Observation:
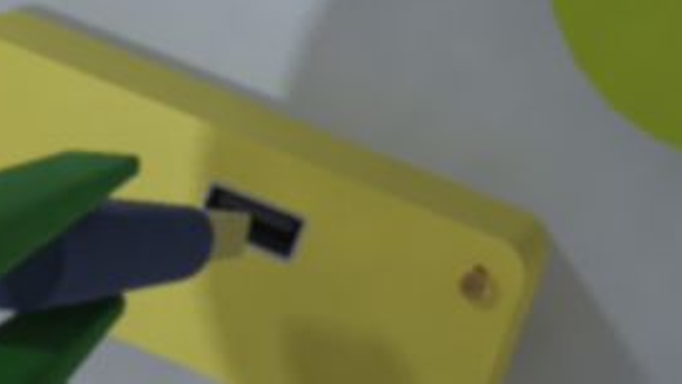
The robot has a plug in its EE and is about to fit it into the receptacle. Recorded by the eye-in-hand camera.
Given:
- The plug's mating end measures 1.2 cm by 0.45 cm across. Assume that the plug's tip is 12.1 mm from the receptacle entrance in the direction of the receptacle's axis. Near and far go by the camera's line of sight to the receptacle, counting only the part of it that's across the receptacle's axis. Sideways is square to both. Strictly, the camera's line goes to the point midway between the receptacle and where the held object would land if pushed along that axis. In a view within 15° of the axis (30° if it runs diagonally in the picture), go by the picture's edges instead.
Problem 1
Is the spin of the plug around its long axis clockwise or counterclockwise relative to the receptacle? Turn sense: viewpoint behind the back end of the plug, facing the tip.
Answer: counterclockwise

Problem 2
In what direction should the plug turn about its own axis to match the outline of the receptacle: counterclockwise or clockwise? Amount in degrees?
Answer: clockwise, 16°

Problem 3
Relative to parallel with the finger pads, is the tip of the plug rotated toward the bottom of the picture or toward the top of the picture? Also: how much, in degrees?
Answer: down, 14°

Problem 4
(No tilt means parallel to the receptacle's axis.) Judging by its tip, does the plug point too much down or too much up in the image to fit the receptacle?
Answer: down

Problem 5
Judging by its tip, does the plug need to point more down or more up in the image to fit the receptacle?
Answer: up

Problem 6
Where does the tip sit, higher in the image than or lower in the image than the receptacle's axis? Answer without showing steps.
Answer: higher

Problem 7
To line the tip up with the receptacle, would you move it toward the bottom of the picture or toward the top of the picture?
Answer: down

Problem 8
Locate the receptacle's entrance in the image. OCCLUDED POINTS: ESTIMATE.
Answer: (250, 221)

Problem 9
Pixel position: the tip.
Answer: (197, 230)

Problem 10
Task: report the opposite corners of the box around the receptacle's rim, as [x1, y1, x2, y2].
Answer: [197, 183, 304, 259]

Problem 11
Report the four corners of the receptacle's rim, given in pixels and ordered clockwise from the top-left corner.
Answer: (212, 183), (304, 220), (289, 259), (197, 222)

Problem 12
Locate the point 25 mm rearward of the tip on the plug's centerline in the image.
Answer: (61, 248)

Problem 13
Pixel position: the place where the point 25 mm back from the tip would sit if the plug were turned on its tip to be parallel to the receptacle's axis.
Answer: (71, 297)

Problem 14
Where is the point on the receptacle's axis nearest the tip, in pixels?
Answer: (204, 247)

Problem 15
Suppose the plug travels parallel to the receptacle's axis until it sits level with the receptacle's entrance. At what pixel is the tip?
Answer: (244, 205)
